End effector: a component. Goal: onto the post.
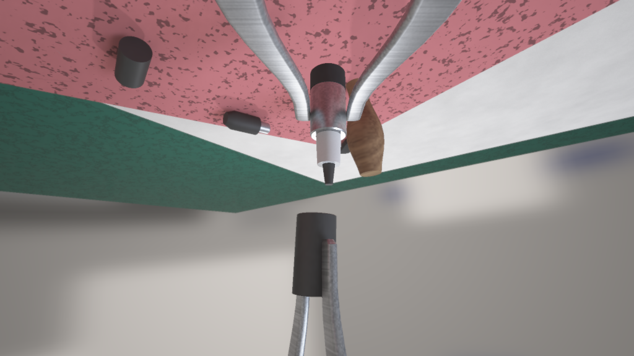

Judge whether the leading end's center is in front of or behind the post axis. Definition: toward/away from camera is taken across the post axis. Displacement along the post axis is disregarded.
In front
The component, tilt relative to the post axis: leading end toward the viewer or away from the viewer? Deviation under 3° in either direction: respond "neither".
neither
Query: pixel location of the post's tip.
(328, 184)
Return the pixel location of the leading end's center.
(316, 215)
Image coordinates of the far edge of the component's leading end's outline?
(317, 217)
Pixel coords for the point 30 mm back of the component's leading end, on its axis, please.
(313, 289)
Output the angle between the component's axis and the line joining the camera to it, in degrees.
82°
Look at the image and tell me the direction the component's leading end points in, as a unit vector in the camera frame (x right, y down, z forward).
[0.04, -0.96, 0.27]
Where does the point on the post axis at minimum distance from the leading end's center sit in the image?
(329, 216)
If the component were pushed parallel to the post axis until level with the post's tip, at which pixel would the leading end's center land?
(316, 182)
